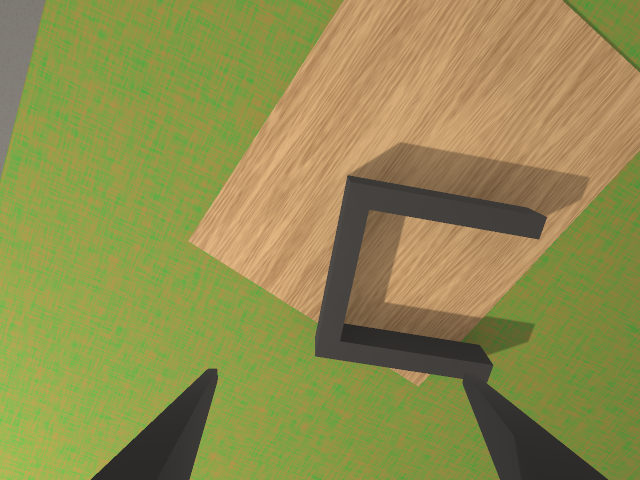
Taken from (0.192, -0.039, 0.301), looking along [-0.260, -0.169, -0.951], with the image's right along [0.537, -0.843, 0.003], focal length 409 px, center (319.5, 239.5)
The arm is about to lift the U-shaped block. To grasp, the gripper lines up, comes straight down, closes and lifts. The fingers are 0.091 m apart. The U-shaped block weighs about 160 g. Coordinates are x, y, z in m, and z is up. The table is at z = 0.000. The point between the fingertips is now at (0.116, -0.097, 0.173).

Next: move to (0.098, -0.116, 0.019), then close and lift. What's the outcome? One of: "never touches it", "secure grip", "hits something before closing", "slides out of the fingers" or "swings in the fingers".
secure grip

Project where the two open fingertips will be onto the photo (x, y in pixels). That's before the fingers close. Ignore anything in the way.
(276, 274) and (398, 277)

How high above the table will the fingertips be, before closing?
0.019 m
